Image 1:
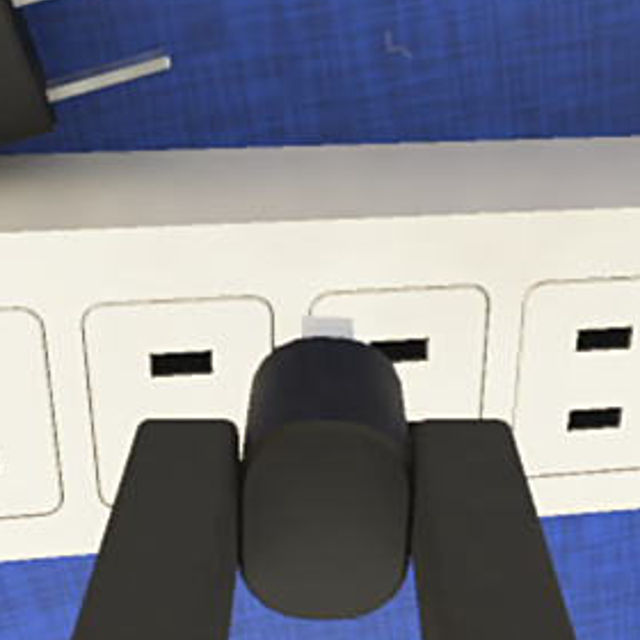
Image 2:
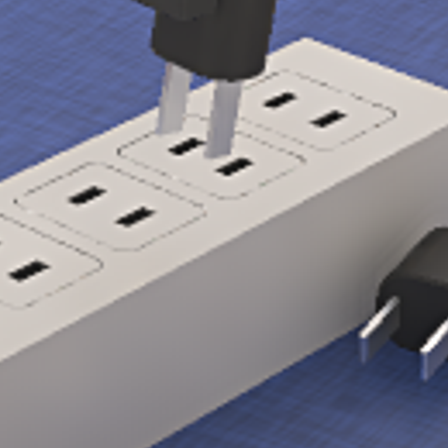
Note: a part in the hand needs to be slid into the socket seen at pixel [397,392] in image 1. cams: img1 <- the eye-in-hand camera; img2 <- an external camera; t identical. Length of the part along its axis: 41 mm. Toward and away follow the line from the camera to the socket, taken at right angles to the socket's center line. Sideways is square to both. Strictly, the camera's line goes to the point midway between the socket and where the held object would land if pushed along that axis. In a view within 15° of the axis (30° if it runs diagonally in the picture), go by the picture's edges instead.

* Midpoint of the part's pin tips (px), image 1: (325, 368)
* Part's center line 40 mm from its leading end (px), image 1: (325, 522)
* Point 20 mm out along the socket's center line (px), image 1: (429, 460)
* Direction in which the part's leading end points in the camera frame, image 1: [-0.03, -0.46, 0.89]
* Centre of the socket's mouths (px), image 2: (110, 206)
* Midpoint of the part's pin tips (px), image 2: (192, 145)
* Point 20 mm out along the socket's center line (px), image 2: (111, 113)
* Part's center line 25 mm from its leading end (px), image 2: (212, 24)
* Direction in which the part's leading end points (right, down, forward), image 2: [-0.13, 0.95, 0.27]
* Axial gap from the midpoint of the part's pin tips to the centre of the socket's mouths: 0.012 m
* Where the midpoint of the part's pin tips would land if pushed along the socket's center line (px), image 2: (191, 202)
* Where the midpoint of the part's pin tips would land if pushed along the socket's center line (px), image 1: (311, 330)
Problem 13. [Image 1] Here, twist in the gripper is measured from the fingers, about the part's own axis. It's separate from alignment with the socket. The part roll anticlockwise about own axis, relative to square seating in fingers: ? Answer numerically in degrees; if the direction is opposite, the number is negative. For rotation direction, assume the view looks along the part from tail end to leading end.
-2
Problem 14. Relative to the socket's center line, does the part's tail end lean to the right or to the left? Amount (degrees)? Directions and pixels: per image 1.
Left, 7°
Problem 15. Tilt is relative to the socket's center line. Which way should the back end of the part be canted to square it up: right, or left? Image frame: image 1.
It should be canted right.
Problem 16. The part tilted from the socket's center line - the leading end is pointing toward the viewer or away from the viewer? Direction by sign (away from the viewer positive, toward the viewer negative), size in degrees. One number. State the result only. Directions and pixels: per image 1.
6
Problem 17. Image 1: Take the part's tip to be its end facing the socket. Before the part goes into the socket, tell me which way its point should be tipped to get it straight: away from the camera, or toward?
Toward
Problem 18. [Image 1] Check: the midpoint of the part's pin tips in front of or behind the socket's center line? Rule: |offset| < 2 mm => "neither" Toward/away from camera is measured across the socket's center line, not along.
In front
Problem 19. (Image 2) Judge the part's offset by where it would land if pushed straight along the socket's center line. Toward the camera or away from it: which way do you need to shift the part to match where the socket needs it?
Toward
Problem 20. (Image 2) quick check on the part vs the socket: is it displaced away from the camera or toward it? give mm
away from the camera, 3 mm
